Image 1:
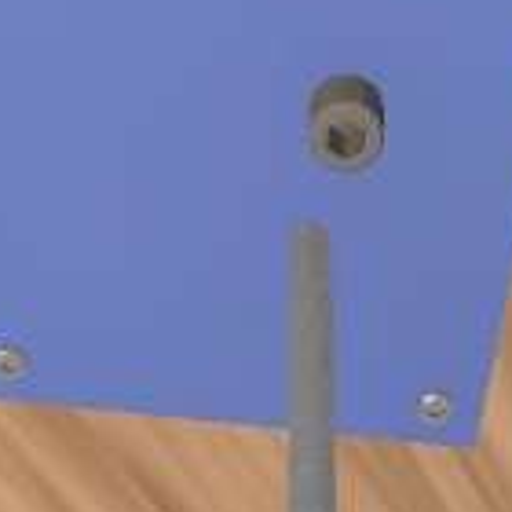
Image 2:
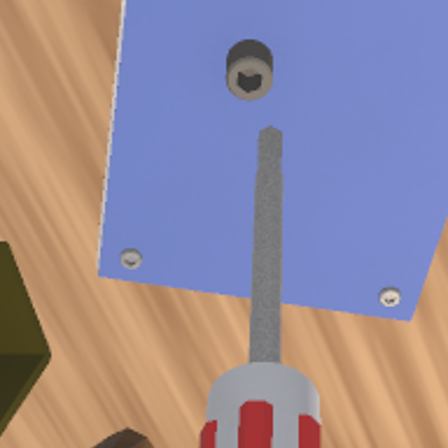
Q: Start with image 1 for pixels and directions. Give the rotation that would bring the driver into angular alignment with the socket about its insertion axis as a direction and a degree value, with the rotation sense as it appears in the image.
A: clockwise 9.0 deg
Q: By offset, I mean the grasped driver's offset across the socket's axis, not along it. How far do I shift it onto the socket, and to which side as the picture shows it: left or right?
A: 3.2 mm to the right
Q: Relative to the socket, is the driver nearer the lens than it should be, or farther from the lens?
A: Farther
